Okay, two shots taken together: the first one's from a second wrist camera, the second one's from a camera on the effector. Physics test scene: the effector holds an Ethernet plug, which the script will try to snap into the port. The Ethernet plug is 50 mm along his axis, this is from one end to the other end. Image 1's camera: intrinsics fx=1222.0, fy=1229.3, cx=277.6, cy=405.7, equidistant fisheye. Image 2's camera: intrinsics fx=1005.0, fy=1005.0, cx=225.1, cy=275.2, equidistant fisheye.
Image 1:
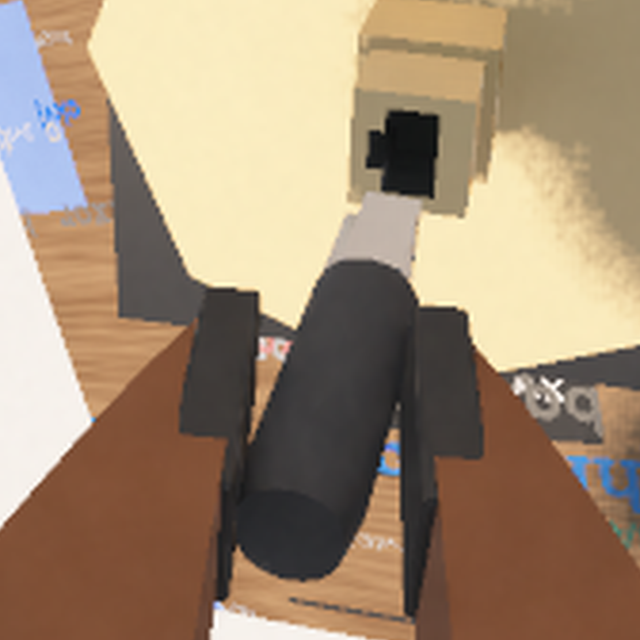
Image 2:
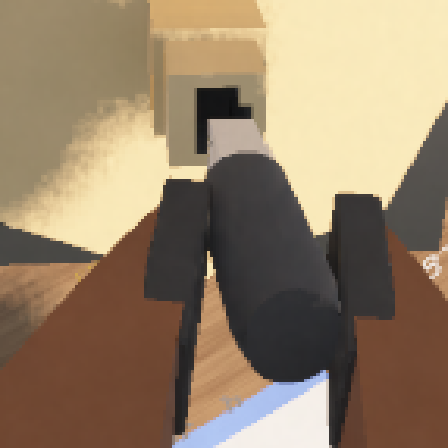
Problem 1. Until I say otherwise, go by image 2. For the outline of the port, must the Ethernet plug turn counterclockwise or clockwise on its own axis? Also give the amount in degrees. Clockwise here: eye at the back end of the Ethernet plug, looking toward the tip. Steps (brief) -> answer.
Across its tip, its midline runs from [199, 156] to [258, 155]
Matched to the port, that would run from [199, 157] to [258, 154]
So it's rolled about 2° clockwise
Answer: 2° counterclockwise

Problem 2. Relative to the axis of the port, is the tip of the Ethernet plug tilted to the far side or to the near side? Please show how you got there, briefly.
If it were straight, the Ethernet plug would be seen about 28° from end-on
It's seen about 23° from end-on
Its back end leans 28 - 23 = 5° to the near side, so its tip points to the far side
Answer: Far side

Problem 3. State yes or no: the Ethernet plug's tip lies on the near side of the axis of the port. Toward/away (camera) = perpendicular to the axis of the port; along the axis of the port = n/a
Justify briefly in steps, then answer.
Image 2: tip at [228, 156], port at [217, 120]
Image 1: tip at [390, 236], port at [410, 154]
Let g be the gap along the axis, d the offset away from image 2's camera, and s the offset to the right in image 2
s ≈ 0.5 mm
In image 2 it looks 5.4 mm out along the axis: 0.43 g + 0.9 d = 5.4
In image 1 it looks 10.1 mm out along the axis: 0.41 g - 0.83 d + 0.37 s = 10.1
Solving: g = 18.5 mm, d = -2.8 mm
Answer: Yes

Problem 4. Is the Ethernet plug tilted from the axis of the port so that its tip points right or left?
Left
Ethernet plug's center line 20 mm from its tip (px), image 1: [357, 335]
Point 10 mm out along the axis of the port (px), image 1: [400, 186]
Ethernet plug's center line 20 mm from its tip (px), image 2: [249, 213]
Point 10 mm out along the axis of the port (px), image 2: [223, 147]
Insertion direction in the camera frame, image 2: [-0.10, -0.55, 0.83]
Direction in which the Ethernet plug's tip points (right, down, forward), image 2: [-0.13, -0.48, 0.87]
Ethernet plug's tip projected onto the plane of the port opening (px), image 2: [217, 105]
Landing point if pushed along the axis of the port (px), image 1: [409, 173]

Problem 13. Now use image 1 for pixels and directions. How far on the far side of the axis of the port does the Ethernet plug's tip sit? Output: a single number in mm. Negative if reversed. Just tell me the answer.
+2.7

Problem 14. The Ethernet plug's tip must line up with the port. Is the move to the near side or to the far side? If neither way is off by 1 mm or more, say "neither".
Near side
